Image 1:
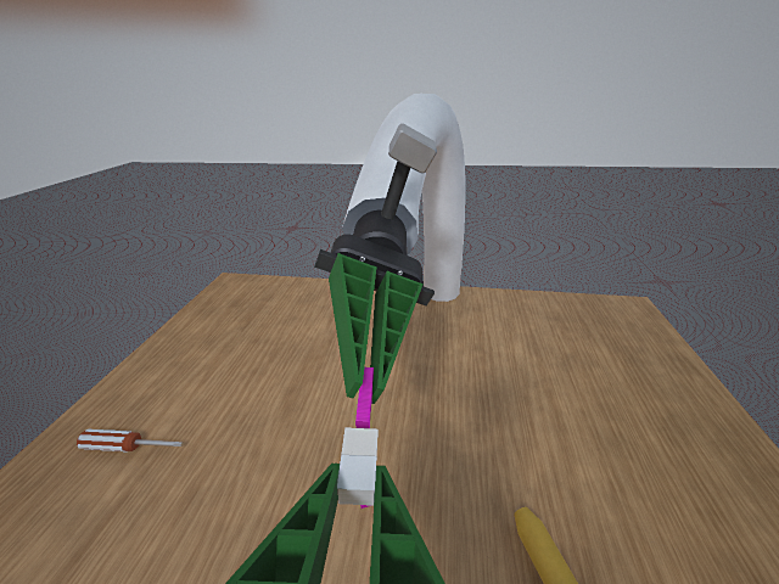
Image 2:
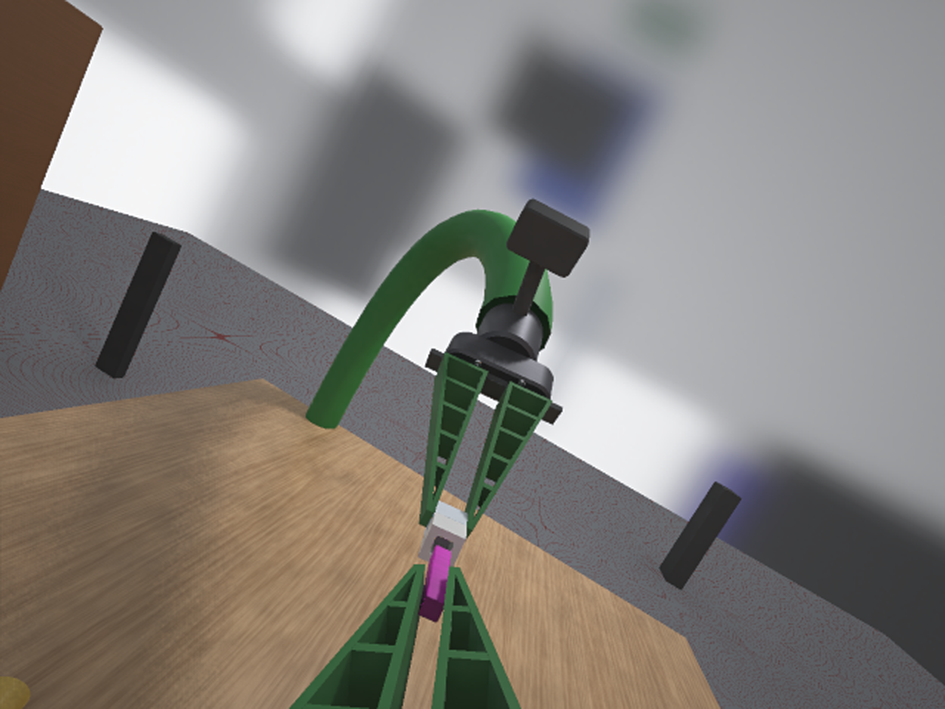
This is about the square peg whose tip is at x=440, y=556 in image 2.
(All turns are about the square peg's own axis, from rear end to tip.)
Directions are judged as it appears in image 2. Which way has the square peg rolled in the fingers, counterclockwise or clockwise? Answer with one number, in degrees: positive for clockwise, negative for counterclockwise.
20
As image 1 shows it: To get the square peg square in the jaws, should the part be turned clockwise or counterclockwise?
Clockwise
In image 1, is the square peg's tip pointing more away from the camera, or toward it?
Toward
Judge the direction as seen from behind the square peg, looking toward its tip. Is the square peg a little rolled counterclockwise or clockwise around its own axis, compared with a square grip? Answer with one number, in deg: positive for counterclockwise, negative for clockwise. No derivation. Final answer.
-20
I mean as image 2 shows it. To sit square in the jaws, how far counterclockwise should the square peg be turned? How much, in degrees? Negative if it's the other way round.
20
